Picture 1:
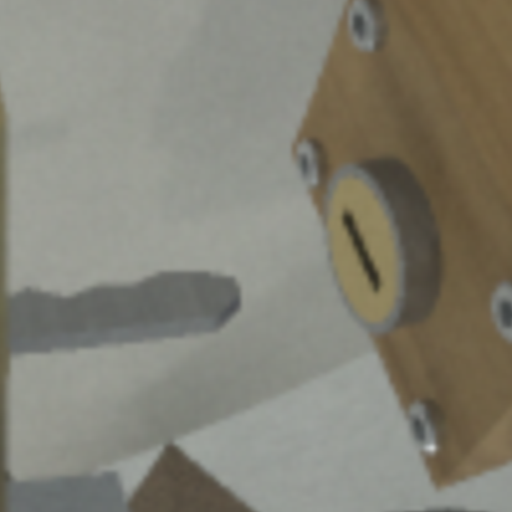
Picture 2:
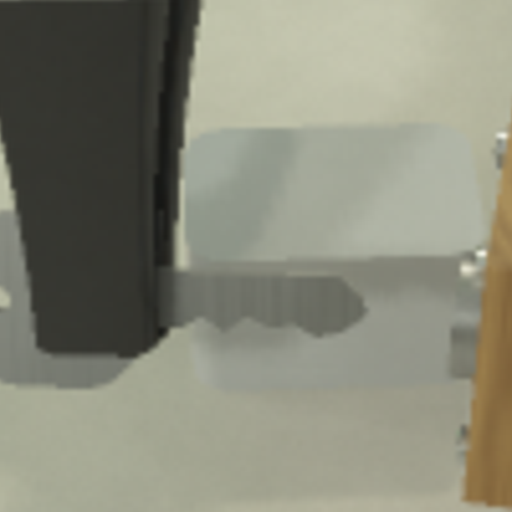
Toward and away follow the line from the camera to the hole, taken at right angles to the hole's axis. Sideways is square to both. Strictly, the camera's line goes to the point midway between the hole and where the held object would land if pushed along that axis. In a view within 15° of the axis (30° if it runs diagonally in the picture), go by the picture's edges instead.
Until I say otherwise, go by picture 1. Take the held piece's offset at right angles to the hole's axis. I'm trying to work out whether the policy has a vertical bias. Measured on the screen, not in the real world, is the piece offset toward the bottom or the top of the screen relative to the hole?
Bottom

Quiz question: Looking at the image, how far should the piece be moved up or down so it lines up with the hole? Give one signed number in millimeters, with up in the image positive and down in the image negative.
+1.0 mm

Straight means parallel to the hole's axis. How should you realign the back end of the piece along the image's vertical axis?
Tilt it down

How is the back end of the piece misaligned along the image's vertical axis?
Tilted up

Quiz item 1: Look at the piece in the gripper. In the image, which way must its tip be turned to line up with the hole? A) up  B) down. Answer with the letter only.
A

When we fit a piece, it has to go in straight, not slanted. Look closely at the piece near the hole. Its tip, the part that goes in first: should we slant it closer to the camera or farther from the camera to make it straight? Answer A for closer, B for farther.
B

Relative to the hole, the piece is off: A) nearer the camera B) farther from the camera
B
